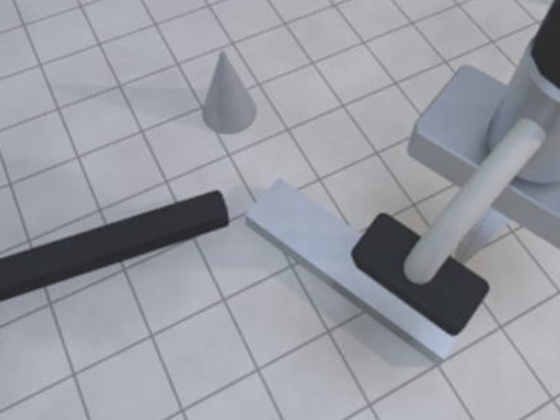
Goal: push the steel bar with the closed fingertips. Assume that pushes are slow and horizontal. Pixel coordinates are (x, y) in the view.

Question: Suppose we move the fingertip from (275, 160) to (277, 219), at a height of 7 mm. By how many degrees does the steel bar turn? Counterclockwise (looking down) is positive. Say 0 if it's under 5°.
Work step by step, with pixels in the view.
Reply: In the view, it goes mostly down.
The center of mass is at (353, 266).
The push's line passes left of the center of mass.
Pushing down, left of the center of mass, turns it counterclockwise.
Answer: 12
